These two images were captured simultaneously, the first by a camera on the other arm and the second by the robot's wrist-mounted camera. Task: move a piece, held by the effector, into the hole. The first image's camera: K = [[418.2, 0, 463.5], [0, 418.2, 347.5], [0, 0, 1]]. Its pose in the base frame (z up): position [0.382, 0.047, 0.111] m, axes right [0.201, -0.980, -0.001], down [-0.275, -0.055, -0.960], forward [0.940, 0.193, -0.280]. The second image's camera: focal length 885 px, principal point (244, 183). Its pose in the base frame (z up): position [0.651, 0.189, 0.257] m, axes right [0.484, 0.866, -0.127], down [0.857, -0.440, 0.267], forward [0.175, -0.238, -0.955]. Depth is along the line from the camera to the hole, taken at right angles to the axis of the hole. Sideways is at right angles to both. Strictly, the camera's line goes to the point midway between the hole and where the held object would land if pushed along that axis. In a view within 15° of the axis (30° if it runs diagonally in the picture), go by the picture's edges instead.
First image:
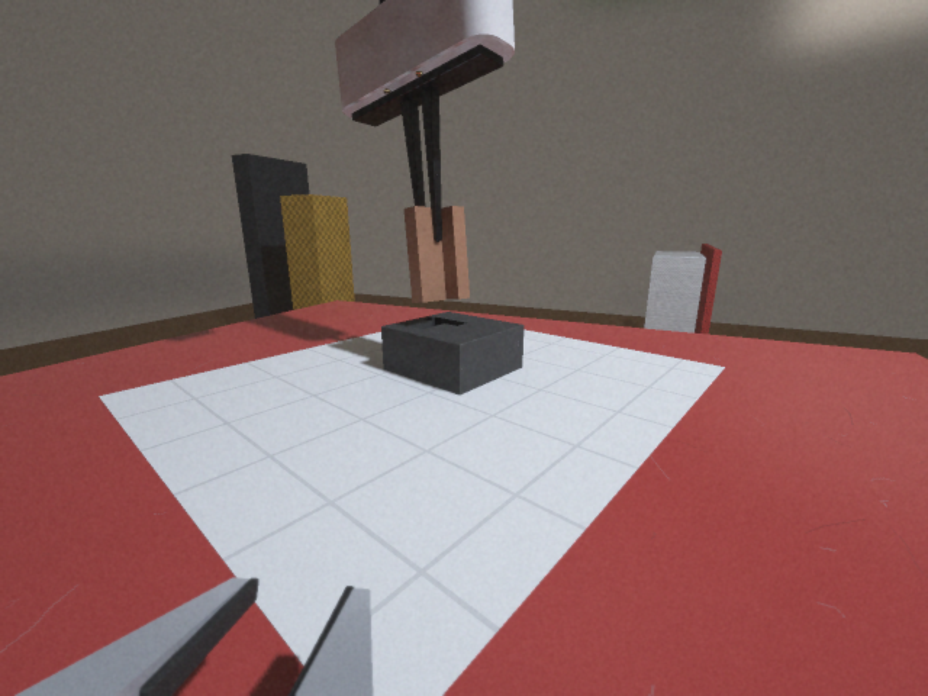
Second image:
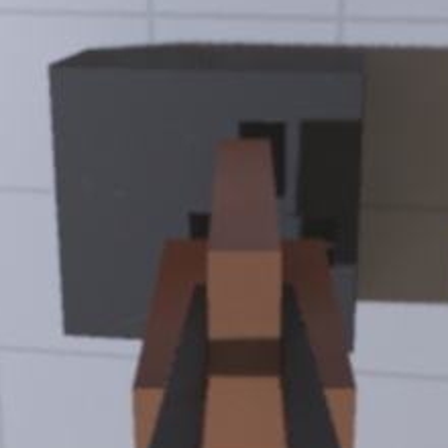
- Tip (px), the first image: (435, 300)
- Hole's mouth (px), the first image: (434, 323)
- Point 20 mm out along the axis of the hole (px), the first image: (433, 298)
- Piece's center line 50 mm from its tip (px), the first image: (430, 234)
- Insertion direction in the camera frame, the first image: [0.00, 0.96, 0.28]
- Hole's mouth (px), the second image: (261, 194)
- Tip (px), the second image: (244, 216)
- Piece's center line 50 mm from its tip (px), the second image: (244, 308)
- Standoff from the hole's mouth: 19 mm
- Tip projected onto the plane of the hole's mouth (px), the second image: (253, 194)
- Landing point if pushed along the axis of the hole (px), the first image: (436, 324)
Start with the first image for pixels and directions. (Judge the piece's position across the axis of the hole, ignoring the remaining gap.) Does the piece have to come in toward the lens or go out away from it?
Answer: out
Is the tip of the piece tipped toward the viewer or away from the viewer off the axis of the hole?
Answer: Toward
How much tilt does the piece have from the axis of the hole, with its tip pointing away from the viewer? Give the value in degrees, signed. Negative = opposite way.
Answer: -7
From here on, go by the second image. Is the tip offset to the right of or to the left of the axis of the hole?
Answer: Left
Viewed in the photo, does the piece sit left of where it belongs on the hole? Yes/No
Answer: Yes
